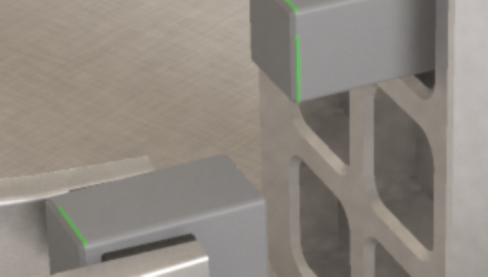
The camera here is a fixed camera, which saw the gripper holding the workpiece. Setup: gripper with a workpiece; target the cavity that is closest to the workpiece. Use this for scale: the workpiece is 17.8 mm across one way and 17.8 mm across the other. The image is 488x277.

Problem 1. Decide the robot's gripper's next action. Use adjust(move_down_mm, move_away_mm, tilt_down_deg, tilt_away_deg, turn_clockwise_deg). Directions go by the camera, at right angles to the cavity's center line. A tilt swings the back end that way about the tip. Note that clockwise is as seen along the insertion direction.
adjust(-1.4, -1.1, 0, 0, 0)
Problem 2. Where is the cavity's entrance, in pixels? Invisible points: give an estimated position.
[397, 170]
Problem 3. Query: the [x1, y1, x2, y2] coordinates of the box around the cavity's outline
[366, 81, 430, 262]
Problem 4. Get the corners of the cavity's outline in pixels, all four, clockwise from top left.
[366, 81], [430, 142], [429, 262], [366, 196]
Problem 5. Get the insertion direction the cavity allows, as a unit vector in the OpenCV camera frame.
[0.92, -0.20, 0.33]
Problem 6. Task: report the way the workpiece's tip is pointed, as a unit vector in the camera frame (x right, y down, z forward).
[0.92, -0.20, 0.33]
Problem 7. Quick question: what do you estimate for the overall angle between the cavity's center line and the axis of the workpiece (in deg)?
0
